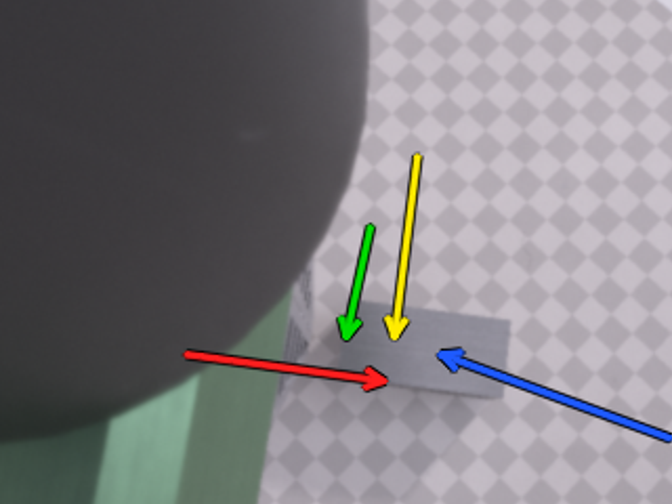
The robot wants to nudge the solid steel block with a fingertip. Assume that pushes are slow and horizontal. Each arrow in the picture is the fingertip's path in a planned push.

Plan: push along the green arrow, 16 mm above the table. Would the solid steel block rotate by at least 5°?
Yes.

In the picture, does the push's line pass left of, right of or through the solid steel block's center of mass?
Left of it

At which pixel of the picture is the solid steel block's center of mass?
(421, 351)
